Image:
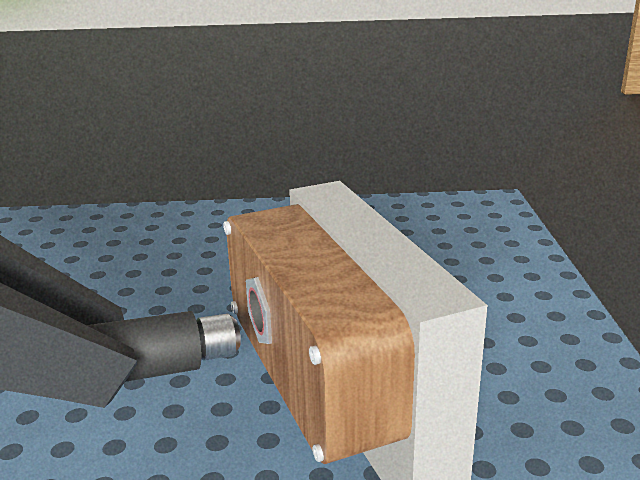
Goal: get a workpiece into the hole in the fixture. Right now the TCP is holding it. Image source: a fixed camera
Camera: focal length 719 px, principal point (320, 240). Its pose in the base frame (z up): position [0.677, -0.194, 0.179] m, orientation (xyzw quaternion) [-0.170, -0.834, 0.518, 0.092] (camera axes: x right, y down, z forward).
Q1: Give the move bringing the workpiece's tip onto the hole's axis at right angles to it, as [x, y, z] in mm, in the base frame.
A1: [0.0, -2.3, 5.4]
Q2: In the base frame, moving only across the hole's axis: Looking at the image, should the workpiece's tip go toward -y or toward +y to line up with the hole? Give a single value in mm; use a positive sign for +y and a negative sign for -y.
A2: -2.3
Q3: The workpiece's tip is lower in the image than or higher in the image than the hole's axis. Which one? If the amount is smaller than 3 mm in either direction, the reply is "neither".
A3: lower
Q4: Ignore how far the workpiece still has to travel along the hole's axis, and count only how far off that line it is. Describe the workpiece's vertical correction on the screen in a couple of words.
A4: Move it up
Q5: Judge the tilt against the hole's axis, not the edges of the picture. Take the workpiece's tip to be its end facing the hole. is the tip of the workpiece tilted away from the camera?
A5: yes
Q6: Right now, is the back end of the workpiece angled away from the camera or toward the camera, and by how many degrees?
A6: Toward the camera, 3 degrees
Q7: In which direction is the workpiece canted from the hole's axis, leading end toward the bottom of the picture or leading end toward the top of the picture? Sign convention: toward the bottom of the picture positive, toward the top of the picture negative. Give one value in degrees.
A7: 5
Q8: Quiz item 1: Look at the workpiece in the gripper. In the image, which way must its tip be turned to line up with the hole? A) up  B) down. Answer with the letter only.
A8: A
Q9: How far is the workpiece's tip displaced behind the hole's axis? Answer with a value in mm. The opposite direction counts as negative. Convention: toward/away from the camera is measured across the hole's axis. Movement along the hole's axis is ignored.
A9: 1.1
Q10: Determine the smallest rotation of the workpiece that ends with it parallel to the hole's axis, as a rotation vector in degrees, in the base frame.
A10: [0, 5, 0]
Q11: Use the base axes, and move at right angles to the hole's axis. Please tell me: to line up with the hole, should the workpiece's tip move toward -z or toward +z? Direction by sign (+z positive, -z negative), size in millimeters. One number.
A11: 5.4
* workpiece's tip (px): (236, 333)
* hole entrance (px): (256, 311)
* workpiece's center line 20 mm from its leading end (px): (175, 342)
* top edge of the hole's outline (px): (251, 290)
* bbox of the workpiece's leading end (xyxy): [232, 319, 240, 348]
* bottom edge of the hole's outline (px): (260, 332)
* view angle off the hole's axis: 77 degrees
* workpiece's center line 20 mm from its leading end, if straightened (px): (176, 348)
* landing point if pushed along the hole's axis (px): (259, 328)
